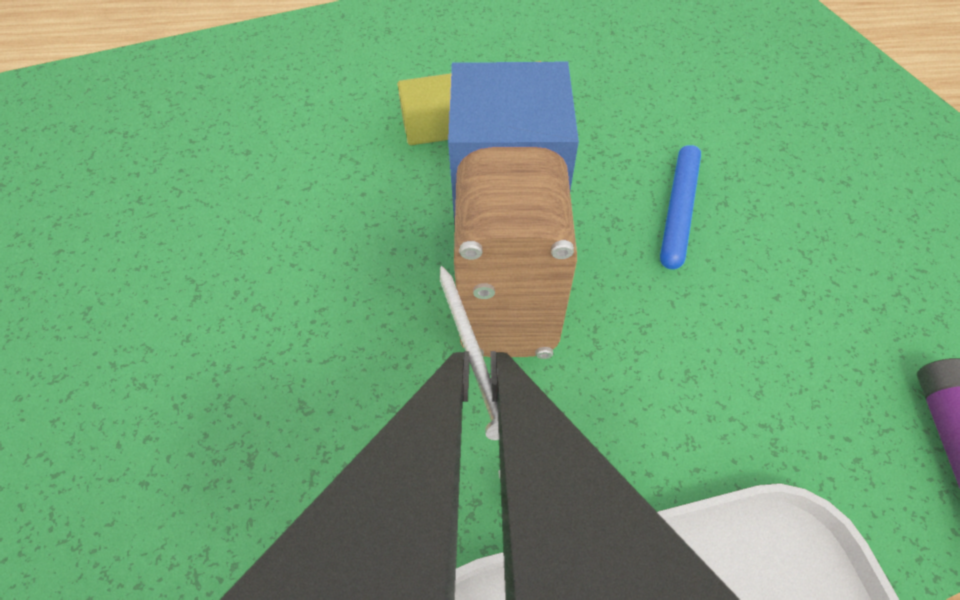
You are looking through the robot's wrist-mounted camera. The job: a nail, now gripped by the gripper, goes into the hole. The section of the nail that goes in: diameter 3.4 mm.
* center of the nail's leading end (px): (441, 267)
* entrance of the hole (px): (484, 293)
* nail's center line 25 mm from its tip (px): (465, 330)
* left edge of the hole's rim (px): (478, 293)
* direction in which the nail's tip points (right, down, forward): [-0.29, -0.68, 0.67]
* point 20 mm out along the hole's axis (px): (484, 346)
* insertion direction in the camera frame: [0.00, -0.84, 0.55]
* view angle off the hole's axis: 56 degrees
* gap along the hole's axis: 10 mm
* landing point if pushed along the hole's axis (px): (442, 239)

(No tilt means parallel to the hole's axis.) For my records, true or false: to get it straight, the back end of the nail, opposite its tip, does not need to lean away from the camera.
False

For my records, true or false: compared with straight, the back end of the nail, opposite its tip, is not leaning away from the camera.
True

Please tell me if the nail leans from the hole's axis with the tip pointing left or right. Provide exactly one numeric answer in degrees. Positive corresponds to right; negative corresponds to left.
-16

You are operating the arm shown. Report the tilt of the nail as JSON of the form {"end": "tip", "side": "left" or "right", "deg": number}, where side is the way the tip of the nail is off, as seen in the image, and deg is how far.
{"end": "tip", "side": "left", "deg": 16}

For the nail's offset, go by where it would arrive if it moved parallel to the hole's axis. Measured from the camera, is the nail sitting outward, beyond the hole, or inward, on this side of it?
Inward
